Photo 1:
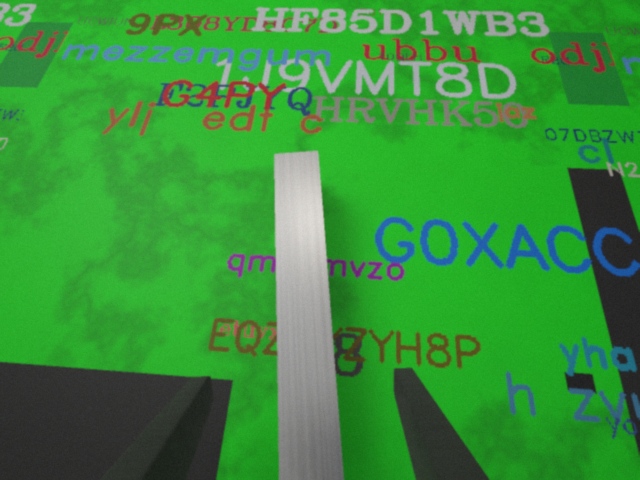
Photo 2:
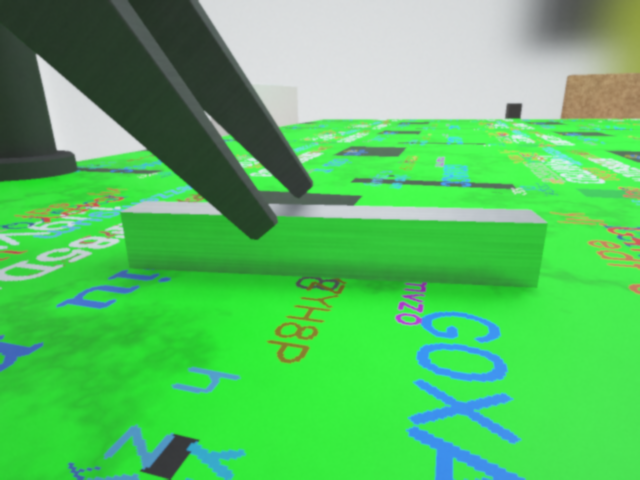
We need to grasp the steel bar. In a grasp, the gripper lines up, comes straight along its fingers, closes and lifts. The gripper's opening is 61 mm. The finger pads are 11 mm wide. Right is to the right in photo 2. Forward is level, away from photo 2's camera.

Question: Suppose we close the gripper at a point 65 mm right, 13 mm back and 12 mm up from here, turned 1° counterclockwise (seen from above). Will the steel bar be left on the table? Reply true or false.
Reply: true
